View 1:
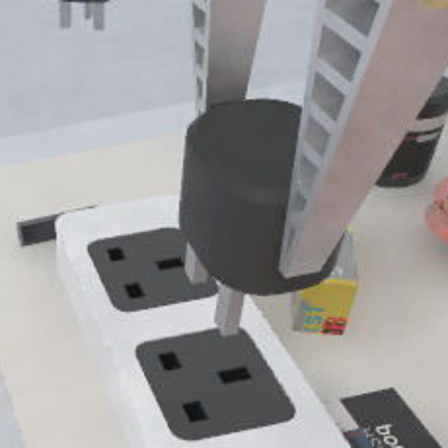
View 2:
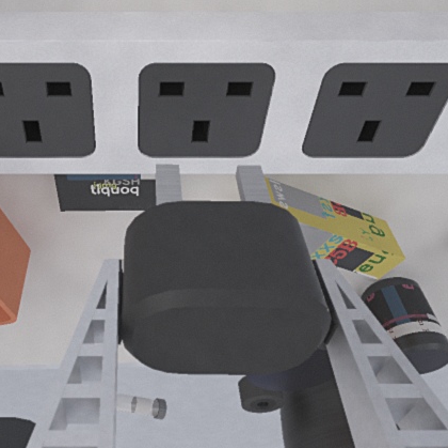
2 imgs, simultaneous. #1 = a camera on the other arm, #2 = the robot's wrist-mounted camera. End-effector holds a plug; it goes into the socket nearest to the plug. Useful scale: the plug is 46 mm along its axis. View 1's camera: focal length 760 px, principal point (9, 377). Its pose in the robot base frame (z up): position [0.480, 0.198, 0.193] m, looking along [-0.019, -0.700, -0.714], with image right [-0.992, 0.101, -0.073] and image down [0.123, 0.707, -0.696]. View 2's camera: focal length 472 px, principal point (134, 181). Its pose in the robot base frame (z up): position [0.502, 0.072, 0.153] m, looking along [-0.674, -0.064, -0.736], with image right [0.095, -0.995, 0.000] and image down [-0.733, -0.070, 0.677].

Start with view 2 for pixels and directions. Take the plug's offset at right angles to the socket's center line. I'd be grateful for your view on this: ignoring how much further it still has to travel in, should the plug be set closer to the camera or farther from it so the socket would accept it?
closer
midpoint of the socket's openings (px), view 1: (211, 379)
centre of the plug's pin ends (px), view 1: (243, 295)
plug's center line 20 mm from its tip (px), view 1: (254, 235)
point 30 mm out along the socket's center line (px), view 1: (224, 304)
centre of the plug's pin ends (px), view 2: (203, 194)
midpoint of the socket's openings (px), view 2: (202, 114)
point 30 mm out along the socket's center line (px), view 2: (213, 173)
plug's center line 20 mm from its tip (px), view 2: (211, 248)
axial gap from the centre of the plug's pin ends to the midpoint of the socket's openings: 35 mm
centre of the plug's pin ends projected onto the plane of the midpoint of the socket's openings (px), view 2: (192, 122)
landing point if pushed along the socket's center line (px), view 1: (226, 383)
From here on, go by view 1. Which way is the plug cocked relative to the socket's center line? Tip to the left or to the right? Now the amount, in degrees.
0°
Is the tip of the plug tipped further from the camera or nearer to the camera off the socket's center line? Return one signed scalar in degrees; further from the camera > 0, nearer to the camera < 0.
1
